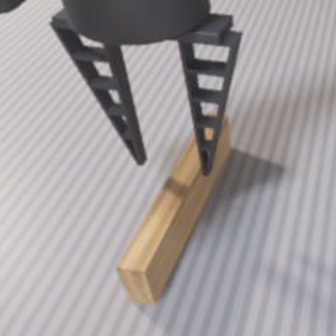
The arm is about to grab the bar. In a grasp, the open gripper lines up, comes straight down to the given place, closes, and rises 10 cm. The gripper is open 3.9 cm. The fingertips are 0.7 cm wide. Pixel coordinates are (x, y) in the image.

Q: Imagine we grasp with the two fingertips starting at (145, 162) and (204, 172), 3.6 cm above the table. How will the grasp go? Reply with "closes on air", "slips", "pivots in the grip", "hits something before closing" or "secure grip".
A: closes on air
